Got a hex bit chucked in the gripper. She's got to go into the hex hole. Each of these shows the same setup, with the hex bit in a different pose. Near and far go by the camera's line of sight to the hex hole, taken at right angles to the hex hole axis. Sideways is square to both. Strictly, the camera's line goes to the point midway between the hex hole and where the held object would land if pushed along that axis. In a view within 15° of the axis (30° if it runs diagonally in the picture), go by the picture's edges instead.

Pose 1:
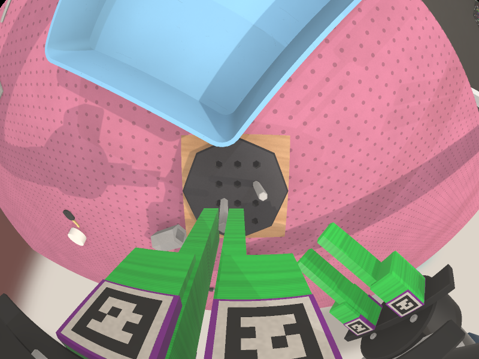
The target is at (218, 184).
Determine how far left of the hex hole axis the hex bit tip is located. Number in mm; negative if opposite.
-4.5

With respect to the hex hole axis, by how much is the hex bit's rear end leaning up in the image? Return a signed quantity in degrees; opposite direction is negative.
0

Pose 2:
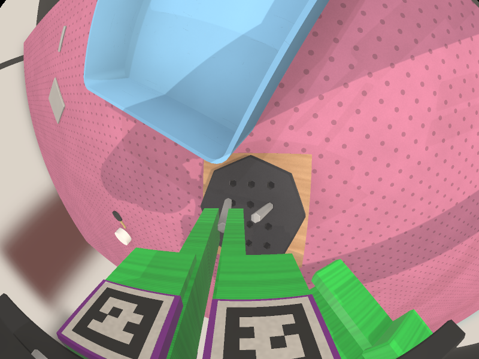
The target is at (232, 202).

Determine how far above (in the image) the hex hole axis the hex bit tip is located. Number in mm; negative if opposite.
+1.7

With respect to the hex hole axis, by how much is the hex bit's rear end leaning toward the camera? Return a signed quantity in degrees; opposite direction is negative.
+16

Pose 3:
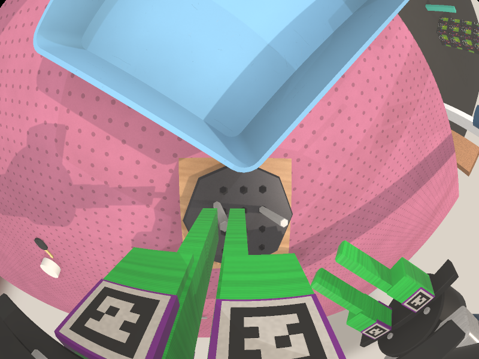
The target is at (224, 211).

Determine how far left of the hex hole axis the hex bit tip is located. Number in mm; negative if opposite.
+4.7

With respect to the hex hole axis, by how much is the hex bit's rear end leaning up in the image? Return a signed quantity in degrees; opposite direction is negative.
-3

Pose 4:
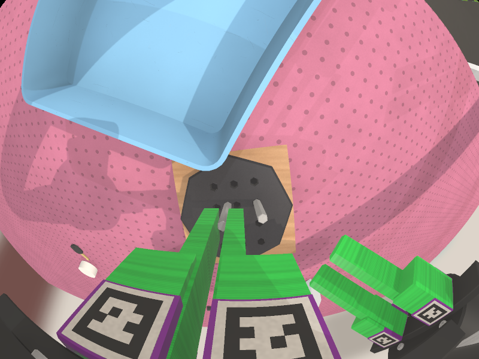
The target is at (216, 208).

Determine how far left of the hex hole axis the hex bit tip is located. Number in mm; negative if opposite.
-7.5

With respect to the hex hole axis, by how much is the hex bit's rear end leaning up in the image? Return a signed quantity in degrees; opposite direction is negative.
+1

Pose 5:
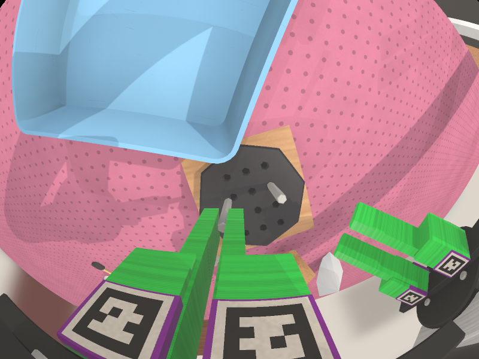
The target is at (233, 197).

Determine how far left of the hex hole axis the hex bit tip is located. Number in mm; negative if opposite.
+2.7

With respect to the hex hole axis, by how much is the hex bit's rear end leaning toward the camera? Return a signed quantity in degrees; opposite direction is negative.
0

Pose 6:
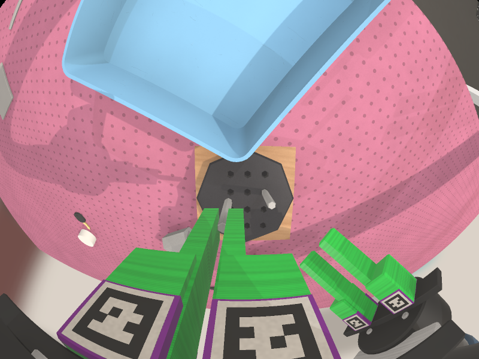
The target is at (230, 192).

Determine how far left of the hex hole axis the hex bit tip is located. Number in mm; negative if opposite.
0.0

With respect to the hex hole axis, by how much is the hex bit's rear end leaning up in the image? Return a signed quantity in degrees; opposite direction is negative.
0

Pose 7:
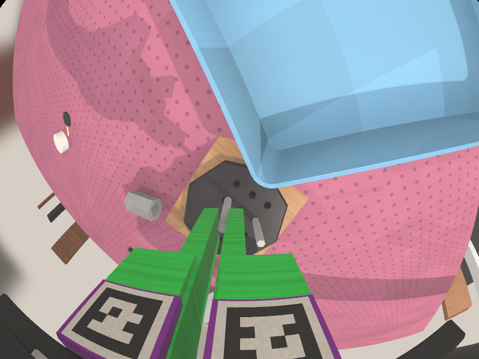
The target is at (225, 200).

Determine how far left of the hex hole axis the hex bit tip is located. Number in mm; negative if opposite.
-1.7

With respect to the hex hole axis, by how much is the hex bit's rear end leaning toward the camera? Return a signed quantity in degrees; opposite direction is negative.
-2
